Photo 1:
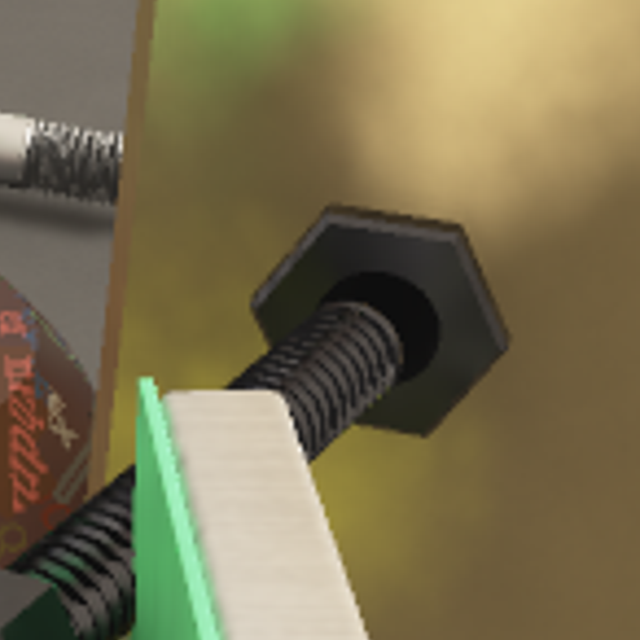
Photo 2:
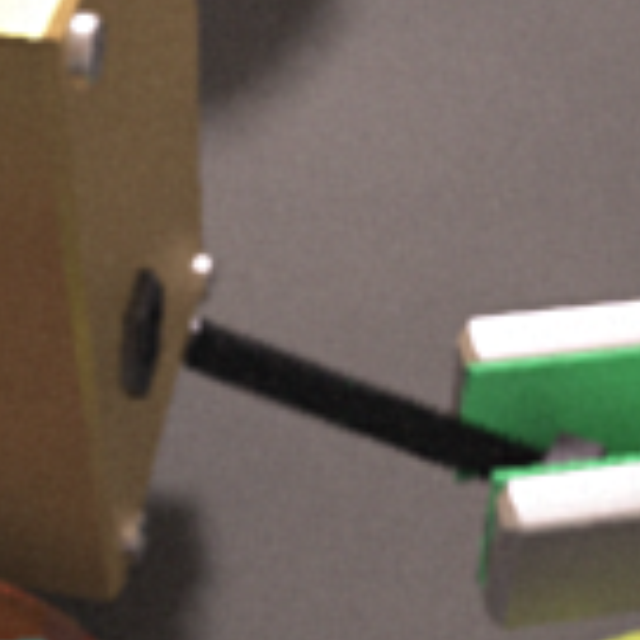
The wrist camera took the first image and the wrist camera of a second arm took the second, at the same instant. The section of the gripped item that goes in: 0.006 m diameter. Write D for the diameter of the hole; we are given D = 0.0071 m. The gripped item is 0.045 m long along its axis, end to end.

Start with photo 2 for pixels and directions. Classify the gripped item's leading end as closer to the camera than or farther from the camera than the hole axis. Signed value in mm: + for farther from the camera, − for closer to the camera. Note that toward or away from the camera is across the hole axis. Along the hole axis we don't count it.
-1

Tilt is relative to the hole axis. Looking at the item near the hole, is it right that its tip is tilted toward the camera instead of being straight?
No

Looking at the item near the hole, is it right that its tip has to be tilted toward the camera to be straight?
Yes

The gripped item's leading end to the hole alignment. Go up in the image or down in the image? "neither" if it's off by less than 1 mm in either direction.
neither

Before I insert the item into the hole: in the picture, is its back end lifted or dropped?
Dropped
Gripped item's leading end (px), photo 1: [354, 348]
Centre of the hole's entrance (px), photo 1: [376, 329]
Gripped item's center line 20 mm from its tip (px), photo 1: [193, 490]
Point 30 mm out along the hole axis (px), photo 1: [308, 577]
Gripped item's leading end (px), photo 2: [193, 343]
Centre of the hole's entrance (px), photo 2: [152, 336]
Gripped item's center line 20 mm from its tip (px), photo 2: [367, 410]
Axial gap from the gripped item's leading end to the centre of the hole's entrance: 5 mm
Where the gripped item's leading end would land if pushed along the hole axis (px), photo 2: [150, 337]
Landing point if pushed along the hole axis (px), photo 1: [363, 316]
